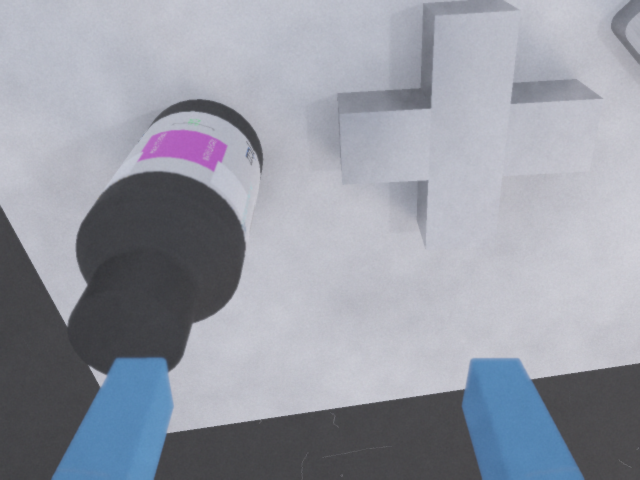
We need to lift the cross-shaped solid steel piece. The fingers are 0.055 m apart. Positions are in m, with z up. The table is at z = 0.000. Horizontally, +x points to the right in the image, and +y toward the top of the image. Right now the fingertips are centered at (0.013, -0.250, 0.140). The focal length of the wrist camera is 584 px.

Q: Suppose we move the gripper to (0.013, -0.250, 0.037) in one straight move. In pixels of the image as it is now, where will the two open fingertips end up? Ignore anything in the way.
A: (236, 163) and (399, 163)

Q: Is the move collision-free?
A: No
